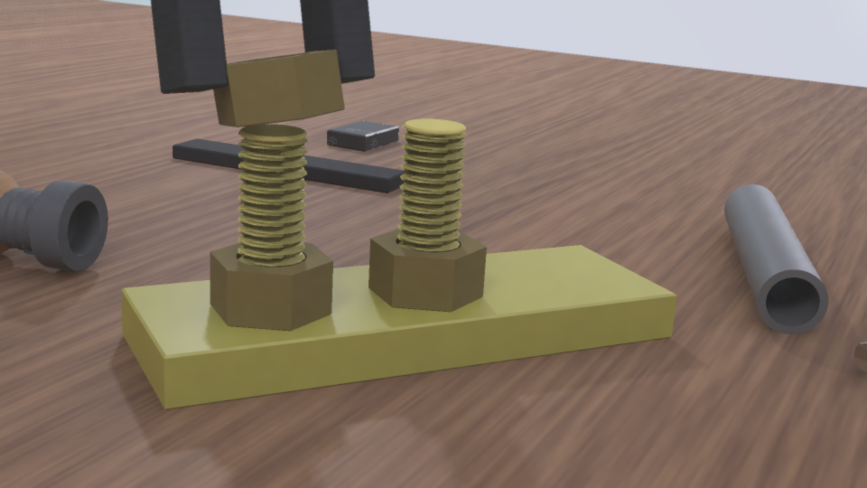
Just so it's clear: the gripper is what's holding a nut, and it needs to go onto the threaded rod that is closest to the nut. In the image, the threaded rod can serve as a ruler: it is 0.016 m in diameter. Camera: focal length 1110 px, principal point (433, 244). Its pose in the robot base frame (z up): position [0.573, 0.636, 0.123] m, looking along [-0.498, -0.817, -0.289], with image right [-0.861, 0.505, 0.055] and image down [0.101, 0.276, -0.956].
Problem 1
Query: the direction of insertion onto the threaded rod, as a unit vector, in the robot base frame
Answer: [0.00, 0.00, -1.00]
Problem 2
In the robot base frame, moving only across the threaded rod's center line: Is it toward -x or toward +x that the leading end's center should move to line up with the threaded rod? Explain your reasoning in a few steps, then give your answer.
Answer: Move to the right ≈ -1.9 mm, along [-0.92, 0.39, 0.00]
Move away from the viewer ≈ -0.9 mm, along [-0.39, -0.92, 0.00]
x: -1.9 × -0.92 + -0.9 × -0.39 = 2.1 mm
Final answer: +x
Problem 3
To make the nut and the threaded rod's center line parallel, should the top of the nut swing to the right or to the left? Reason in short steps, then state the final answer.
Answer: Leading end at (281, 117)
10 mm back along its center line: (274, 73)
If it were straight, that would be at (282, 73)
The difference has a component of 7.5 px to the left
At about 4.45 px/mm, that's 7.5 / 4.45 = 1.7 mm
Its top leans asin(1.7 / 10) = 10° that way, so its leading end points to the right
Final answer: Right
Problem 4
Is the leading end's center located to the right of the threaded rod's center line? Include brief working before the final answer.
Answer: Leading end at (281, 117), threaded rod at (273, 130)
Gap along the axis ≈ 2.9 mm
Pushed straight on, it lands at (281, 129)
Its miss has a component of 8.3 px to the right
Scale that way ≈ 4.4 px/mm
Offset = 8.3 / 4.4 = 1.9 mm
Final answer: Yes
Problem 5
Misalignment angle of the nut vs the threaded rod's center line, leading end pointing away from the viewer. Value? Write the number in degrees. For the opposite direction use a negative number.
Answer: -6
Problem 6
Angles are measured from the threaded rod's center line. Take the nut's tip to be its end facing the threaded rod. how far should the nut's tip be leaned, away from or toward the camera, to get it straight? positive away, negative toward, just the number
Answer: +6°
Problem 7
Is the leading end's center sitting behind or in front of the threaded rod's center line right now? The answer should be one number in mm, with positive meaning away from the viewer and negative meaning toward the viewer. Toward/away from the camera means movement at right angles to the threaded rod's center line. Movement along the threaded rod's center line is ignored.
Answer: +0.9
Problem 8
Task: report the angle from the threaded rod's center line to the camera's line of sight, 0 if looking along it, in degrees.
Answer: 79
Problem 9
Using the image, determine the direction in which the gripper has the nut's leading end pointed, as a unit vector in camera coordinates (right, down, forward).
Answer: [0.13, 0.97, 0.20]
